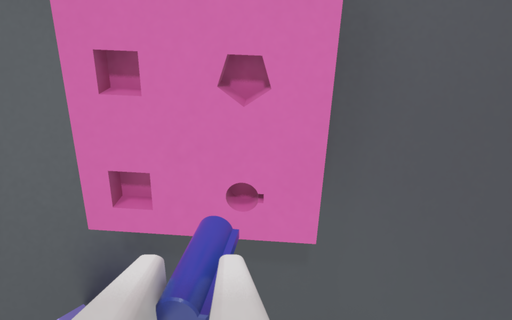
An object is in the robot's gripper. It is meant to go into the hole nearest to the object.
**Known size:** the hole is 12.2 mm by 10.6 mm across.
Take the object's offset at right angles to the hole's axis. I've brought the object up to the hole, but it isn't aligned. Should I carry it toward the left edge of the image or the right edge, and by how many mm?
The right edge, 5.2 mm
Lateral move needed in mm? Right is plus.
5.2 mm
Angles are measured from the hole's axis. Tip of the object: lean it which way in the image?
Left
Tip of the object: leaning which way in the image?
Right
